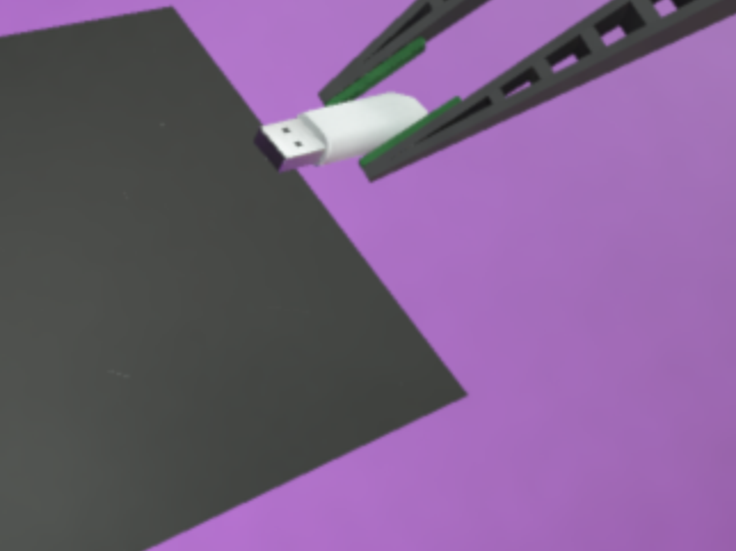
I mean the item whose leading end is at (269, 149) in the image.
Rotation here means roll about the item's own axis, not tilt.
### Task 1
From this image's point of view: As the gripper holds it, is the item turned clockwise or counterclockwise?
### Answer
counterclockwise

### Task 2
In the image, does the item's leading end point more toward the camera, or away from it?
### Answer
toward
